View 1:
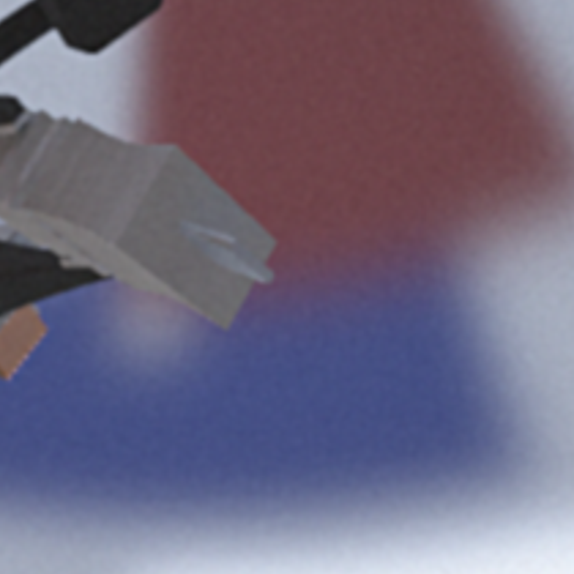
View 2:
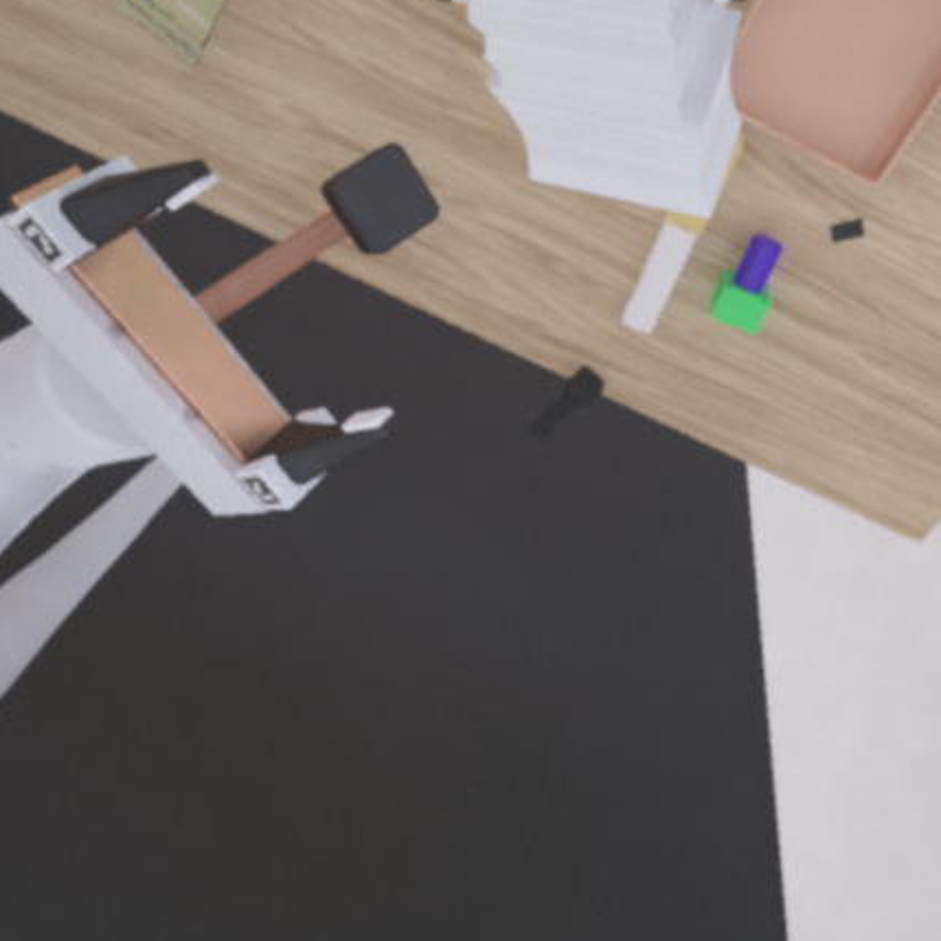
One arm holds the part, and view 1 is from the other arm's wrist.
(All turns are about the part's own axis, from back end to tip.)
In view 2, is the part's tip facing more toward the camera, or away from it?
Away

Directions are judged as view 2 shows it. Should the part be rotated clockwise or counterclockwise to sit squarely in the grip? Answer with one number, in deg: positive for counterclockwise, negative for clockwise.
19
